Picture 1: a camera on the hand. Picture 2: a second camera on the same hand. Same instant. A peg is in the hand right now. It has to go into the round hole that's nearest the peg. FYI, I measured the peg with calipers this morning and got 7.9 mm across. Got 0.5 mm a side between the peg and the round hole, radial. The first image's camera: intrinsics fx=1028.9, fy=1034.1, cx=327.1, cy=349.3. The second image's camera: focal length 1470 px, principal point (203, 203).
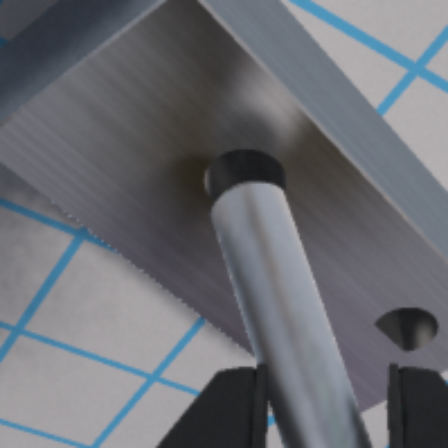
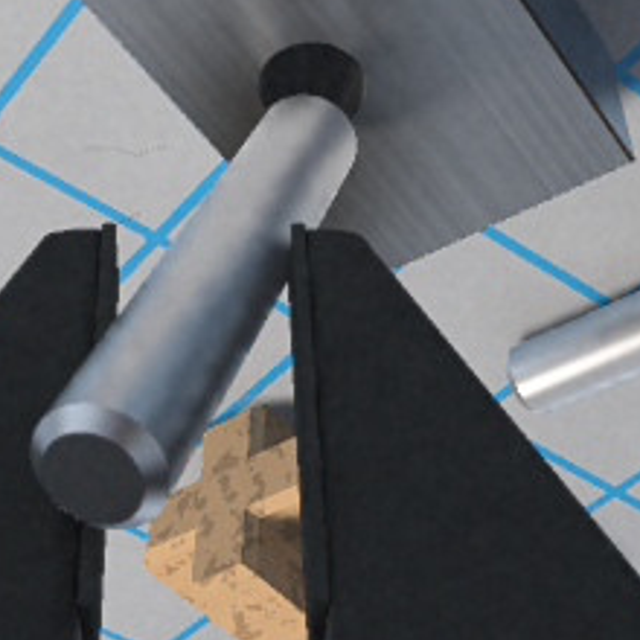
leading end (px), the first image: (245, 198)
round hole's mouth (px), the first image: (245, 181)
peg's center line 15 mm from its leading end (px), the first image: (286, 322)
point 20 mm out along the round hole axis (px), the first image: (249, 319)
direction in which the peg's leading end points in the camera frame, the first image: [-0.30, -0.87, 0.40]
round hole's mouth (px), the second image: (312, 87)
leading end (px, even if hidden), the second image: (310, 136)
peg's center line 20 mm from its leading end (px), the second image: (240, 246)
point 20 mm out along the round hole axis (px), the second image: (308, 254)
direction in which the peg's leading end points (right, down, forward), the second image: [0.30, -0.41, 0.86]
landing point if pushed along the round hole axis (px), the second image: (311, 102)
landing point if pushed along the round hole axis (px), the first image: (244, 170)
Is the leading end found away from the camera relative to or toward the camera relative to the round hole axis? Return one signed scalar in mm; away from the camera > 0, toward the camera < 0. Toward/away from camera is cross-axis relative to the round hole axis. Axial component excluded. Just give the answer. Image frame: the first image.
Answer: -1.6
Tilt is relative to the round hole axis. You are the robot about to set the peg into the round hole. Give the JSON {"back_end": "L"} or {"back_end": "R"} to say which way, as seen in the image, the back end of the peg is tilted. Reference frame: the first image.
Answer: {"back_end": "R"}
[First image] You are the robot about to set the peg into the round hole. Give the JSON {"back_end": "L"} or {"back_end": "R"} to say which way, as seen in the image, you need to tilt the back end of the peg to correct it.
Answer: {"back_end": "L"}
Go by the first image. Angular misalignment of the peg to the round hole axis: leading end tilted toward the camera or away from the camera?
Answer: toward
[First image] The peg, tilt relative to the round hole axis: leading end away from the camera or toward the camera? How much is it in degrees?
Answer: toward, 15°
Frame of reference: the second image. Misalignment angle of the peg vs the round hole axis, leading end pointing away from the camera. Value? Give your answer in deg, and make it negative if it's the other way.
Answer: 16
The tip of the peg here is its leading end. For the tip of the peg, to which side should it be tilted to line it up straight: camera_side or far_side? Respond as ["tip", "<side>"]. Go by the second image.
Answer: ["tip", "camera_side"]
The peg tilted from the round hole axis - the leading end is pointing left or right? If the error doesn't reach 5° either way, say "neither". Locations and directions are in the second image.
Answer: right
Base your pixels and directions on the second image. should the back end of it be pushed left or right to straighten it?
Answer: right
